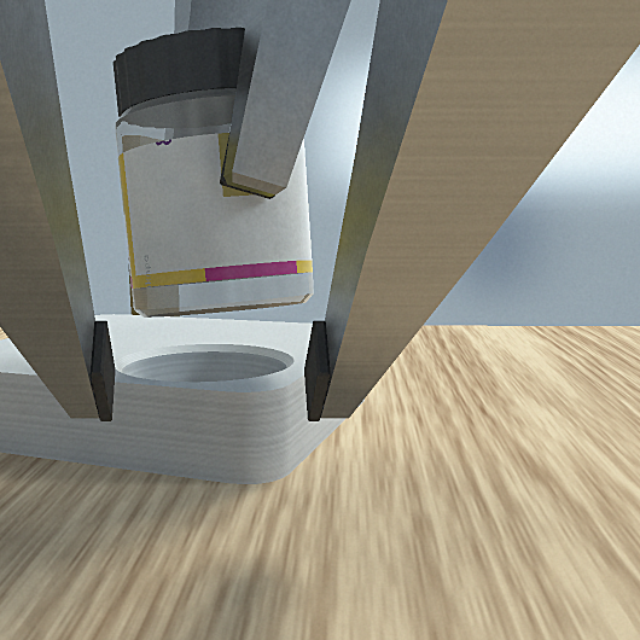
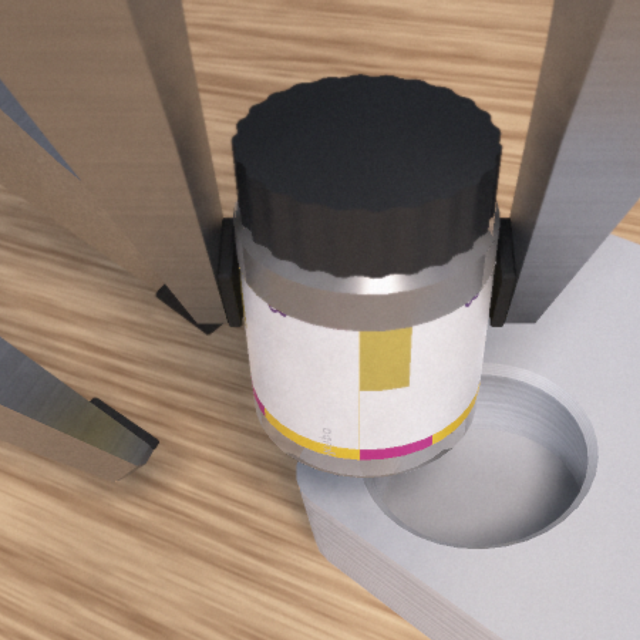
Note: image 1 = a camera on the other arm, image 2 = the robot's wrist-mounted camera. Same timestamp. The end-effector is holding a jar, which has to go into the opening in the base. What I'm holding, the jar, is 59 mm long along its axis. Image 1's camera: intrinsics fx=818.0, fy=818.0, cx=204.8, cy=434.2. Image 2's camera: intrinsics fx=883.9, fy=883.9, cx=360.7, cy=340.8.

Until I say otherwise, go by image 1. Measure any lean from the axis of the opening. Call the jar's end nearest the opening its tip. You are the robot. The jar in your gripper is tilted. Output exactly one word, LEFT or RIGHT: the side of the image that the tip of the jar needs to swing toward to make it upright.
LEFT
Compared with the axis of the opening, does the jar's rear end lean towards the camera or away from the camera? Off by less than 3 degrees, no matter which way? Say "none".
away
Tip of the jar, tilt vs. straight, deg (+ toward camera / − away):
7°
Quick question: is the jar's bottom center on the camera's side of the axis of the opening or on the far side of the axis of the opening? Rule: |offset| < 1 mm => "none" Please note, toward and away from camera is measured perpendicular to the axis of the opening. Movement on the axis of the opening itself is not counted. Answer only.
camera's side
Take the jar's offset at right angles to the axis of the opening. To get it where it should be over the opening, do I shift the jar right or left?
left
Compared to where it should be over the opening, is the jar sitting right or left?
right
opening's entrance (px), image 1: [204, 361]
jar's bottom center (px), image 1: [224, 309]
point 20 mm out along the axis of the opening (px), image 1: [202, 289]
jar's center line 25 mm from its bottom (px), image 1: [215, 206]
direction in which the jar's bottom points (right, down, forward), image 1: [0.09, 0.98, 0.18]
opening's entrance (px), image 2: [476, 447]
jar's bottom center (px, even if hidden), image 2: [365, 397]
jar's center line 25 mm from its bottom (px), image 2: [366, 302]
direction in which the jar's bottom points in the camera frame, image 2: [0.00, 0.74, 0.68]
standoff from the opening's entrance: 17 mm
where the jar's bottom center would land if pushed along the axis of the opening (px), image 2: [376, 451]
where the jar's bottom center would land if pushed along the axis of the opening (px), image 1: [225, 377]
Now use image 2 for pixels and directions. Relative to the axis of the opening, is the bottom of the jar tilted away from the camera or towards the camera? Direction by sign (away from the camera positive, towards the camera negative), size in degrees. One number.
-1
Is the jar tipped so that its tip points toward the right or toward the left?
Its tip points toward the left.
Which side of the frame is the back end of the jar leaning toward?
Right
